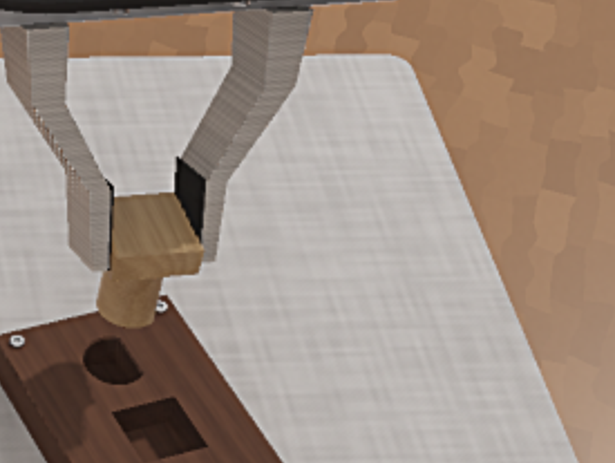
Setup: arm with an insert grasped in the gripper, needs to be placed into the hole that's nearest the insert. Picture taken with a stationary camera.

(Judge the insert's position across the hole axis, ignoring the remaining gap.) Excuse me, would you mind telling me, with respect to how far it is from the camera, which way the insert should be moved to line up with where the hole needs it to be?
Nearer the camera

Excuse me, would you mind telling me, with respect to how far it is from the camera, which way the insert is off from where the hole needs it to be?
Too far from the camera

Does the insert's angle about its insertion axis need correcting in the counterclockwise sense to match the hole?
Yes.

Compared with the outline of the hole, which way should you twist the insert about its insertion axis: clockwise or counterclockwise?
Twist it counterclockwise.

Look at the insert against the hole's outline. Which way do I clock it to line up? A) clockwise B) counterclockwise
B

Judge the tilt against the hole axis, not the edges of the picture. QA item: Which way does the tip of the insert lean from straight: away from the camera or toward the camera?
The tip leans 3° toward the camera.
